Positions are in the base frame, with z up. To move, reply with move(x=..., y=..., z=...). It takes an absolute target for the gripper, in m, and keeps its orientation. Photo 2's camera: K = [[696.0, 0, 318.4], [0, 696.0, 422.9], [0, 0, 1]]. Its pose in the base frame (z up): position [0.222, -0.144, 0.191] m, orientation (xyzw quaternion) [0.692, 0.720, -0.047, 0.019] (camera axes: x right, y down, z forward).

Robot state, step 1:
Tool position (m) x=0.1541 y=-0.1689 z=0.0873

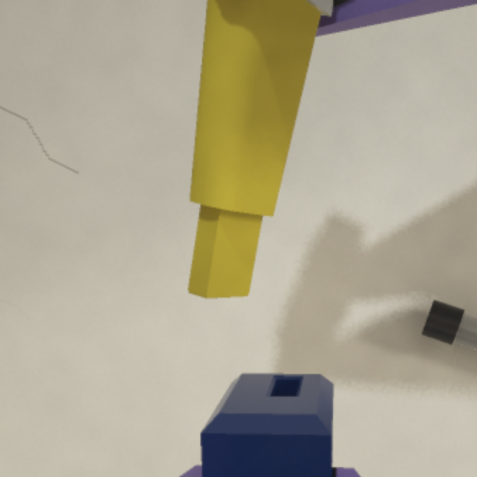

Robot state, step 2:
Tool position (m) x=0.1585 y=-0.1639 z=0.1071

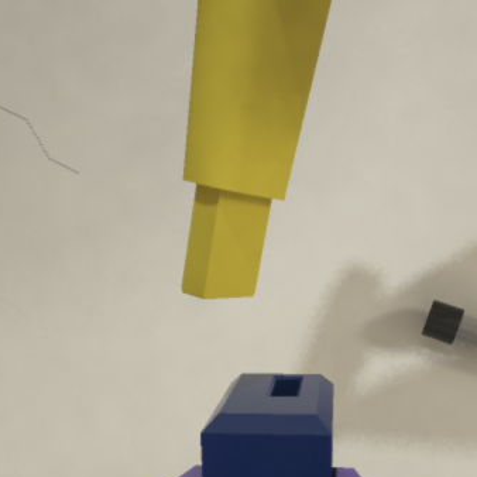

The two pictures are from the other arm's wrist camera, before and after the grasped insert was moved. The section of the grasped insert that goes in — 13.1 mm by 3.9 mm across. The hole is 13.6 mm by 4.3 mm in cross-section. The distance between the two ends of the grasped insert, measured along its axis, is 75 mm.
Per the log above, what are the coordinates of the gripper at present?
x=0.1585 y=-0.1639 z=0.1071

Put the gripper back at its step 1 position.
move(x=0.1541, y=-0.1689, z=0.0873)
